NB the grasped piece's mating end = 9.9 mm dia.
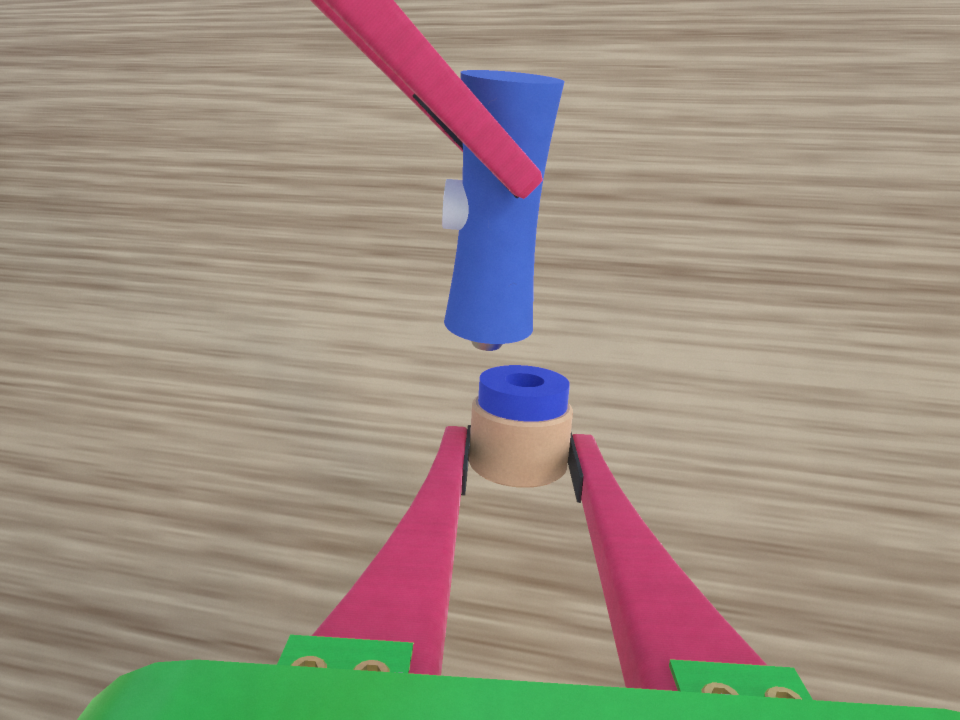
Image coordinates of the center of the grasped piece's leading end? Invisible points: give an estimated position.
[486, 344]
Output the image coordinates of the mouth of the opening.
[524, 380]
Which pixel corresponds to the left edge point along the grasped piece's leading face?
[472, 343]
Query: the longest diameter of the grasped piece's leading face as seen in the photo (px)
29
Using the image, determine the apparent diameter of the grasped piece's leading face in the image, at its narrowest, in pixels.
12
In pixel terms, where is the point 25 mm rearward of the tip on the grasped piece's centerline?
[496, 247]
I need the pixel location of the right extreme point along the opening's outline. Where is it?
[544, 381]
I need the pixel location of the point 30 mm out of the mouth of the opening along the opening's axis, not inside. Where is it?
[534, 262]
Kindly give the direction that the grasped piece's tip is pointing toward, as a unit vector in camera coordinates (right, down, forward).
[-0.08, 0.89, 0.45]
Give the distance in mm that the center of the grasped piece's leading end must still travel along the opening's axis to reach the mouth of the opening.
9 mm
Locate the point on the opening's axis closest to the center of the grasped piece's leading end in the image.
[527, 344]
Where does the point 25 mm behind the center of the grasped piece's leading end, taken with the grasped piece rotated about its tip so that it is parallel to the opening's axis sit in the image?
[493, 243]
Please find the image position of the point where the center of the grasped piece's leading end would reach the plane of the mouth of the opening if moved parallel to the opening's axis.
[484, 380]
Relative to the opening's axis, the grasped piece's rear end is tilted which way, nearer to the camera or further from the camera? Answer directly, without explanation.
nearer
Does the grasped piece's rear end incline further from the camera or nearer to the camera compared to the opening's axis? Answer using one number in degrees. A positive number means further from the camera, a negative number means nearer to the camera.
-8
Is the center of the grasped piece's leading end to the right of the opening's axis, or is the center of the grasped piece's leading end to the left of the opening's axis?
left
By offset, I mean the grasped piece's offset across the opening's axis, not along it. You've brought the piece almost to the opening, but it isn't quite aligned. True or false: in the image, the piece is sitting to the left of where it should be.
True
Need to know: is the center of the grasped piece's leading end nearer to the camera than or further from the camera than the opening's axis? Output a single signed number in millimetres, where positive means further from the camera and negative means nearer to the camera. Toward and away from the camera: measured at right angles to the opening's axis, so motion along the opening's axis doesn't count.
-3
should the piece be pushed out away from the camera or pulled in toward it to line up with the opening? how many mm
pushed out away from the camera, 3 mm
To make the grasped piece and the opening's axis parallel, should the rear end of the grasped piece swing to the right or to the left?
left
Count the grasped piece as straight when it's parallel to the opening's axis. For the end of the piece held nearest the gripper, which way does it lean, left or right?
right
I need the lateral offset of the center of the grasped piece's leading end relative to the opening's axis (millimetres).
10
